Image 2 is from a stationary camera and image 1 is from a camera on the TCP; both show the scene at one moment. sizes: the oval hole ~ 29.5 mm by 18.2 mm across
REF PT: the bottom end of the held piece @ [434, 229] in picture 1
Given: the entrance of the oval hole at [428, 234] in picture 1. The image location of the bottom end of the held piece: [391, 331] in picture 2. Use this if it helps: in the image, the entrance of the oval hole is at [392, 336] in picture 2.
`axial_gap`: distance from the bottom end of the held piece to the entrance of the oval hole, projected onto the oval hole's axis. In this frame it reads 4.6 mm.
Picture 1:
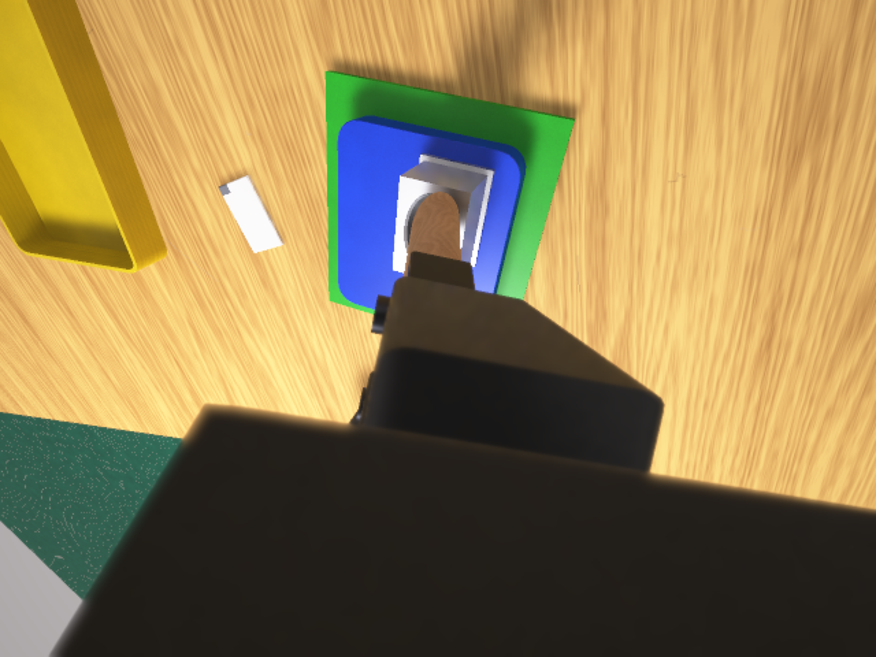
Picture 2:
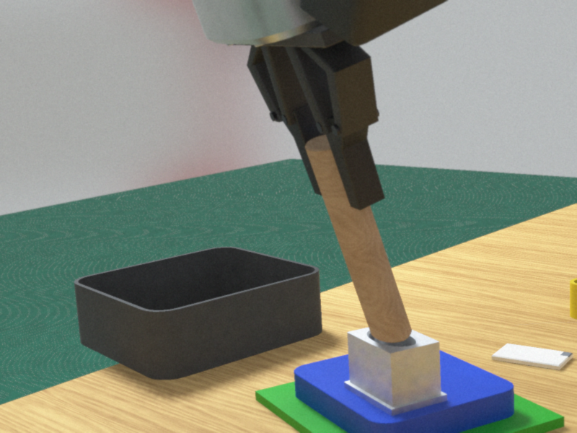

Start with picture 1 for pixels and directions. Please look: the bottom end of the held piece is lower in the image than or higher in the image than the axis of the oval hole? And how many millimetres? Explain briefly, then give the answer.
Tip at [434, 229], oval hole at [428, 234]
Gap along the axis ≈ 4.6 mm
Pushed straight in, it lands at [439, 224]
Its miss has a component of 11.0 px up in the image
Scale that way ≈ 2.57 px/mm
Offset = 11.0 / 2.57 = 4.3 mm
Answer: higher, 4.3 mm

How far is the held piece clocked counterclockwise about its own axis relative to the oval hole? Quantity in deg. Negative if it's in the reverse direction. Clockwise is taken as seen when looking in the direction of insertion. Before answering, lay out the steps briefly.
Across its tip, its midline runs from [414, 224] to [455, 233]
Matched to the oval hole, that would run from [413, 226] to [455, 231]
So it's rolled about 5° clockwise
Answer: -5

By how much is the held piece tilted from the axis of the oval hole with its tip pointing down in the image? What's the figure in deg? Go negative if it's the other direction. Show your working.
Tip at [434, 229]
20 mm back along its center line: [433, 253]
If it were straight, that would be at [415, 249]
The difference has a component of 2.6 px down in the image
At about 2.87 px/mm, that's 2.6 / 2.87 = 0.9 mm
Its rear end leans asin(0.9 / 20) = 3° that way, so its tip points up in the image
Answer: -3

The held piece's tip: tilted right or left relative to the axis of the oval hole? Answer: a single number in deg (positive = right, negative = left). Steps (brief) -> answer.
Tip at [434, 229]
20 mm back along its center line: [433, 253]
If it were straight, that would be at [415, 249]
The difference has a component of 17.5 px right
At about 2.92 px/mm, that's 17.5 / 2.92 = 6.0 mm
Its rear end leans asin(6.0 / 20) = 17° that way, so its tip points left
Answer: -17
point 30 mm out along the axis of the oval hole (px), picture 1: [397, 267]
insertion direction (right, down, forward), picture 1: [0.32, -0.52, 0.79]
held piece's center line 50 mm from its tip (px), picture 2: [358, 235]
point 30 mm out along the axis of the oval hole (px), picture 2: [389, 275]
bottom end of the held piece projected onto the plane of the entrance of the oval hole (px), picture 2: [391, 340]
